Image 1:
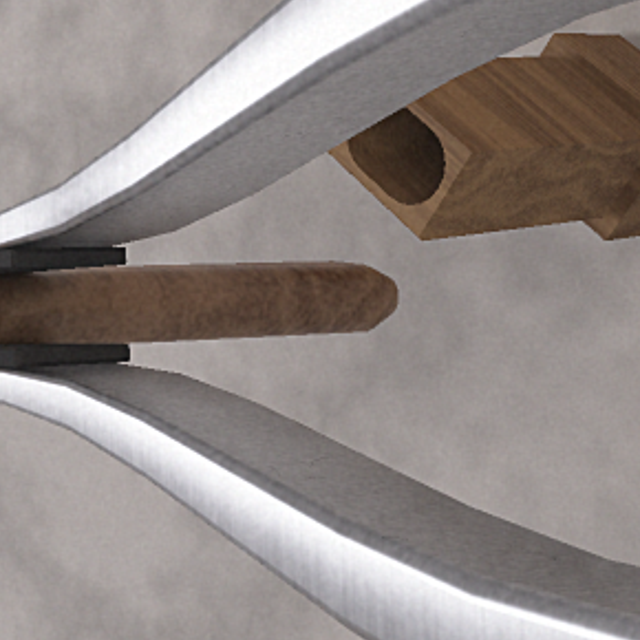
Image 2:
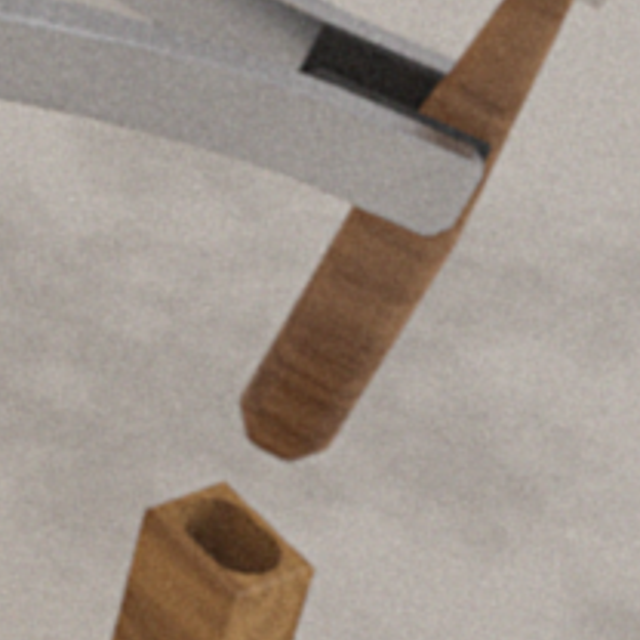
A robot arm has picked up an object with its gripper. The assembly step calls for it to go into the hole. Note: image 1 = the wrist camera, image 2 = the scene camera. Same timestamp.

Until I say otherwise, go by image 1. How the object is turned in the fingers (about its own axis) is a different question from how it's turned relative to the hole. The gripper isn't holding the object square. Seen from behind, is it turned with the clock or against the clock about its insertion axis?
It's turned with the clock.

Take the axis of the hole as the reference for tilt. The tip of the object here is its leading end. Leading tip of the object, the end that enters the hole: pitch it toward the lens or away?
Away

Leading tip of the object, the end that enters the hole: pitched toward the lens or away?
Toward the lens

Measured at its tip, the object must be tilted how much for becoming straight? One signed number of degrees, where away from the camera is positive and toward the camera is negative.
+11°

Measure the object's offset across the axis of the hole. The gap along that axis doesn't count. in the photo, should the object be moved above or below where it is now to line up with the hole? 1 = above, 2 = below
1

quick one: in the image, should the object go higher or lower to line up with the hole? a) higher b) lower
a

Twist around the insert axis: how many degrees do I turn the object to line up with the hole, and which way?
36°, clockwise

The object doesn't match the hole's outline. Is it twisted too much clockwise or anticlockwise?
anticlockwise

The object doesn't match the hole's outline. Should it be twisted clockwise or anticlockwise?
clockwise

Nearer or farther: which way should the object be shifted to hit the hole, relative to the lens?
Nearer

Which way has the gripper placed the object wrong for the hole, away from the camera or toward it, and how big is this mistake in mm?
Away from the camera, 2.6 mm.

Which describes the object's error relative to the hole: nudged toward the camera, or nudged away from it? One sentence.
It's nudged away from the camera.

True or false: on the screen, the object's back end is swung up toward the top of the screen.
True

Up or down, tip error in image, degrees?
Down 5°
